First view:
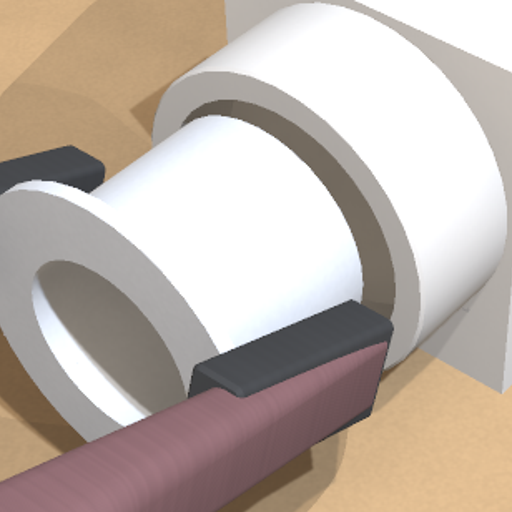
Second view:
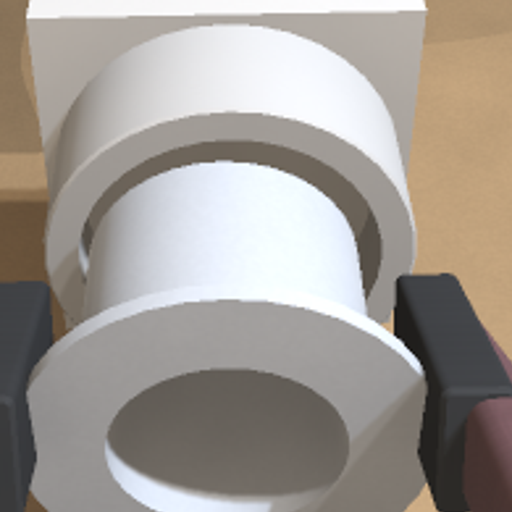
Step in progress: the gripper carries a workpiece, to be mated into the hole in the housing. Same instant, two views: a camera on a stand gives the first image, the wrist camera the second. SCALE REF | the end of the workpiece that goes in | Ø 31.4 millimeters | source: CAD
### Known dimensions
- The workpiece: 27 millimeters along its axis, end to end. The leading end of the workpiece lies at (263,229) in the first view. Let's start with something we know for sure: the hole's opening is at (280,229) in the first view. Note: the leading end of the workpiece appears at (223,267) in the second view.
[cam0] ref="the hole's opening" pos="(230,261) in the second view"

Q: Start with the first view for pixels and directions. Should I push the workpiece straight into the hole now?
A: Yes. It's lined up and straight, so slide it straight in.
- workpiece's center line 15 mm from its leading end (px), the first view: (179,295)
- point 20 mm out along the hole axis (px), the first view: (170,317)
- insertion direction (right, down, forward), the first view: [0.62, -0.57, 0.54]
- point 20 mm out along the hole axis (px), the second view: (234,388)
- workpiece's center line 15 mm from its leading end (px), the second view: (225,362)
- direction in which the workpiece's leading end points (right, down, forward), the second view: [0.00, -0.65, 0.76]
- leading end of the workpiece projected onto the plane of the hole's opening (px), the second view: (222,254)
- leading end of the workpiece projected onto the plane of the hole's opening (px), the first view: (275,220)
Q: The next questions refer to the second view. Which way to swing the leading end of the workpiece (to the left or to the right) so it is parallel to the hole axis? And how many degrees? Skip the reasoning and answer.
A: 0.2° left
